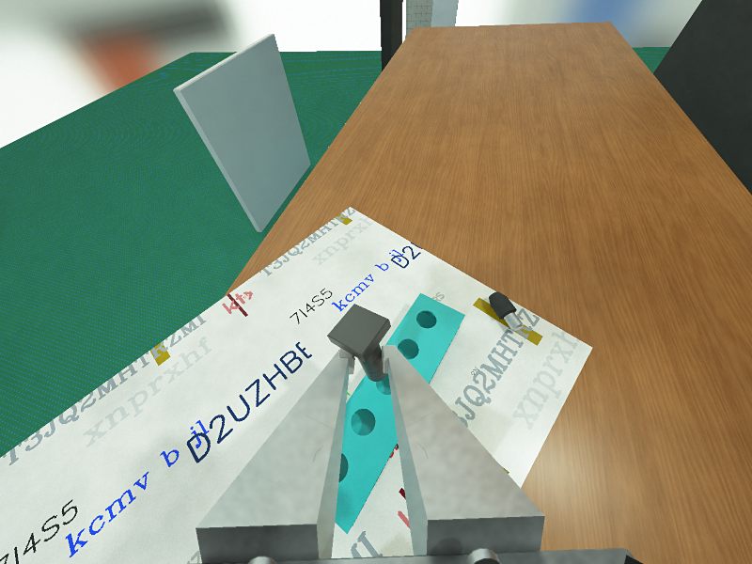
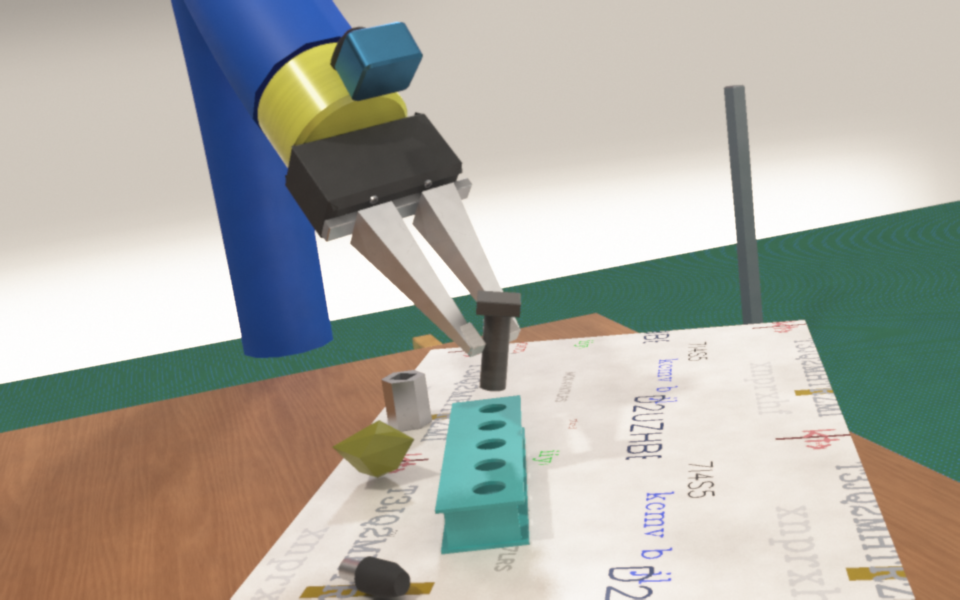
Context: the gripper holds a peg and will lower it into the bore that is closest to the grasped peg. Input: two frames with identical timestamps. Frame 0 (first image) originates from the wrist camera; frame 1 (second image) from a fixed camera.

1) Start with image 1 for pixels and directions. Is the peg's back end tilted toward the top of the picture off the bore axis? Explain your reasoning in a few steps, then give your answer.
Leading end at (376, 370)
30 mm back along its center line: (365, 345)
If it were straight, that would be at (373, 353)
The difference has a component of 8.1 px toward the top of the picture
At about 1.87 px/mm, that's 8.1 / 1.87 = 4.3 mm
Its back end leans asin(4.3 / 30) = 8° that way, so its leading end points toward the bottom of the picture
So: yes

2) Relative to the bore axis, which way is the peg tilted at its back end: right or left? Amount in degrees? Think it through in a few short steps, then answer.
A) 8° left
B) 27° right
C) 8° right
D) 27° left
Leading end at (376, 370)
30 mm back along its center line: (365, 345)
If it were straight, that would be at (373, 353)
The difference has a component of 7.9 px left
At about 1.94 px/mm, that's 7.9 / 1.94 = 4.1 mm
Its back end leans asin(4.1 / 30) = 8° that way, so its leading end points right
So: A

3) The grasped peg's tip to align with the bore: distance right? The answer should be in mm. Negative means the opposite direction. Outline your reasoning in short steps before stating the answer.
Leading end at (376, 370), bore at (387, 382)
Gap along the axis ≈ 29.0 mm
Pushed straight in, it lands at (379, 382)
Its miss has a component of 8.1 px left
Scale that way ≈ 1.44 px/mm
Offset = 8.1 / 1.44 = 5.6 mm
So: 5.6

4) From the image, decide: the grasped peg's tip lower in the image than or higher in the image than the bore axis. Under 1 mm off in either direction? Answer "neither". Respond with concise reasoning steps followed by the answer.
Leading end at (376, 370), bore at (387, 382)
Gap along the axis ≈ 29.0 mm
Pushed straight in, it lands at (379, 382)
Its miss has a component of 0.0 px toward the bottom of the picture
Scale that way ≈ 1.49 px/mm
Offset = 0.0 / 1.49 = 0.0 mm
So: neither
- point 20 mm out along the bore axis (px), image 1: (386, 374)
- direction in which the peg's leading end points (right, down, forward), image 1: [0.21, 0.66, 0.72]
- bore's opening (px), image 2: (490, 444)
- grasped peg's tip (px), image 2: (492, 387)
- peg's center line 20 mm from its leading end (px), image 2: (495, 349)
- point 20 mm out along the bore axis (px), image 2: (485, 406)
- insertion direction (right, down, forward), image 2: [0.13, 0.97, 0.22]
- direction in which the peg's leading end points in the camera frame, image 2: [-0.06, 0.96, 0.26]
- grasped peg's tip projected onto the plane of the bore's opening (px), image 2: (499, 440)
